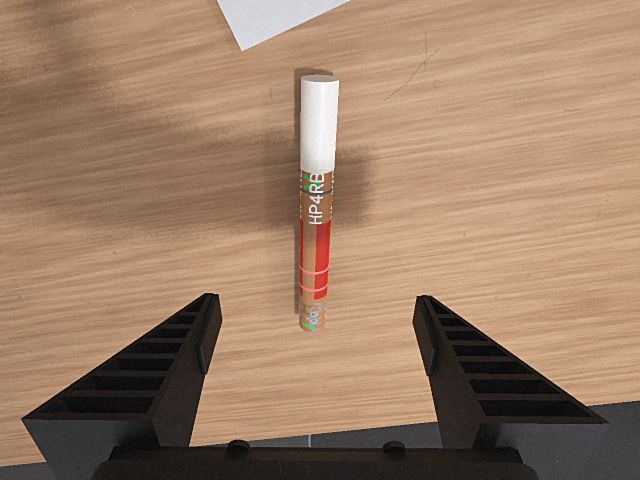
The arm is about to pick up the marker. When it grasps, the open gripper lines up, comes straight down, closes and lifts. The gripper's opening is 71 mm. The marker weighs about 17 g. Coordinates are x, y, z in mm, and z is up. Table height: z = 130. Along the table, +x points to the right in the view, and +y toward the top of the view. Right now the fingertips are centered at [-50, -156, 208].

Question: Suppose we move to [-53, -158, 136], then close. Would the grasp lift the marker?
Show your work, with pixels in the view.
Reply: Open fingertips: [245, 217] and [382, 218]
Their height above the table: 6 mm
Way in: clear.
The fingers overlap it by 10 mm from their tips.
Width at the pads: 15 mm
Once gripped, the pads press on it head-on.
Weight: about 17 g
Center of mass: [315, 221], 1 mm horizontally from the middle of where it's gripped
The pads can hold that.
Answer: Yes

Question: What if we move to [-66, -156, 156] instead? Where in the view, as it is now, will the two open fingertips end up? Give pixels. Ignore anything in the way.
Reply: [210, 233] and [359, 235]

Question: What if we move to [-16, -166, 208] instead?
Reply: [314, 328] and [500, 329]

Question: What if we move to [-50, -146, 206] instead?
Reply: [218, 283] and [416, 285]

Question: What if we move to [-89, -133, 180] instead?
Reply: [128, 216] and [308, 218]

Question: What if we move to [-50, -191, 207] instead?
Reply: [232, 372] and [403, 373]

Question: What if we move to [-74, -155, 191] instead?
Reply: [171, 278] and [348, 280]
